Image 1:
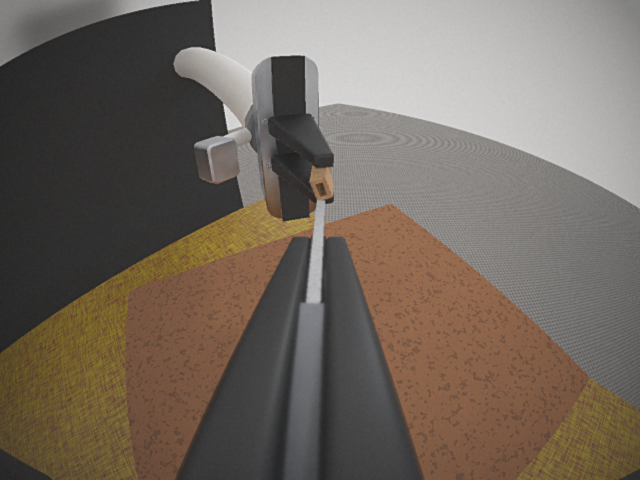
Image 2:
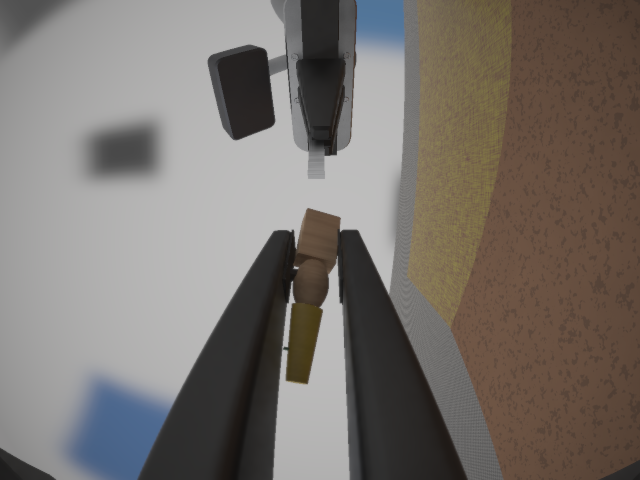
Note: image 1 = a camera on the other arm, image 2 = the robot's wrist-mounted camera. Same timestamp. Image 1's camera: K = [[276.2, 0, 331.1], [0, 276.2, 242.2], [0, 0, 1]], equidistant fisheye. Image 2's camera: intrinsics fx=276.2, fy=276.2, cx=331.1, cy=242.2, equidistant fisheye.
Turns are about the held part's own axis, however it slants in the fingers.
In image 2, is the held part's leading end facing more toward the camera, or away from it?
away
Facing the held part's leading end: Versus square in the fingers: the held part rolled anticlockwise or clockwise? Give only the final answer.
anticlockwise
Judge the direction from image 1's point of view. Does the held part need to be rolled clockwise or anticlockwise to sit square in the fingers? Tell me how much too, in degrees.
18° clockwise
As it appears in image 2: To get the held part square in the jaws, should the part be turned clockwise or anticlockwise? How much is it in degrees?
18° anticlockwise
